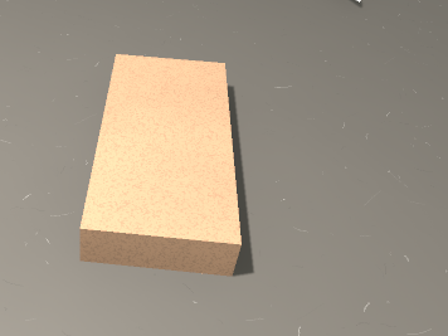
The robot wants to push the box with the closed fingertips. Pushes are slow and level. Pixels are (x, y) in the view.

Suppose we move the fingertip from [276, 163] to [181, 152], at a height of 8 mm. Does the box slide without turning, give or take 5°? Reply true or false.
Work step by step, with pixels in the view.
In the view, it goes mostly left.
The center of mass is at [164, 146]. Projected to the push's height, it's at [163, 150].
The push's line passes through the center of mass.
Pushing left, through the center of mass, slides it with almost no turn.
Answer: true
